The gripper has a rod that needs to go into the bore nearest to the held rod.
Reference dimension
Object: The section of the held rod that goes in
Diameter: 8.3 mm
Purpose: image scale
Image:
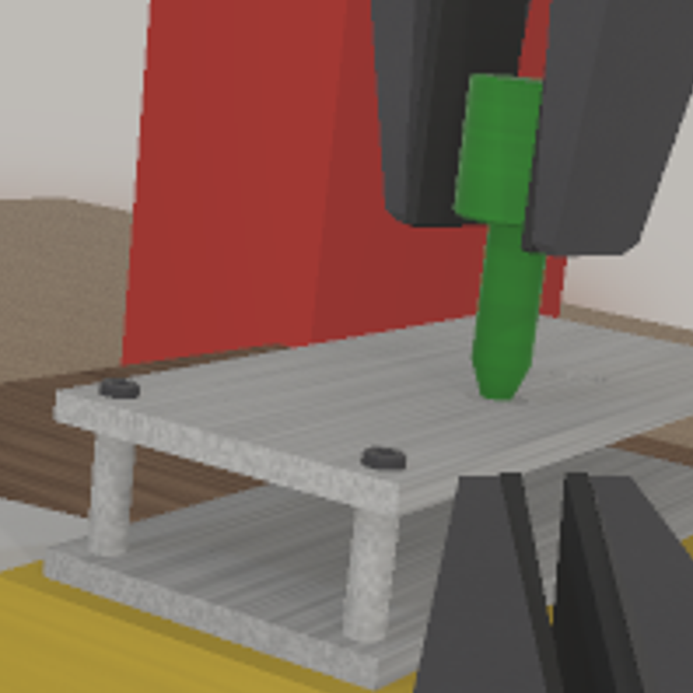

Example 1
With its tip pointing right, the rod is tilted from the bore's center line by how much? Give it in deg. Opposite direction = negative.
0
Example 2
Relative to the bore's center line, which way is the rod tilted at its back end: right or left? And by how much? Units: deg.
0°
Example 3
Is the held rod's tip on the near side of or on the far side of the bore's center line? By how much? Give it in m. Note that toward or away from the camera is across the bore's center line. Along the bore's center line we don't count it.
Unclear from this view: probably between 0.0070 m to the near side and 0.0040 m to the far side. I'd look again from closer, or from another side.
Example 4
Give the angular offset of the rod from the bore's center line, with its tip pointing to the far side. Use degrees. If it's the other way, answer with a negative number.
0
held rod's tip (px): [496, 397]
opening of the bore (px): [496, 398]
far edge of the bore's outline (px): [497, 391]
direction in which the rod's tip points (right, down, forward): [-0.11, 0.96, 0.25]
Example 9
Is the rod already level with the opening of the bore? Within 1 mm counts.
yes
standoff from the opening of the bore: 0.0001 m
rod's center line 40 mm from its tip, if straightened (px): [536, 99]
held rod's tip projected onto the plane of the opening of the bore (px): [496, 398]
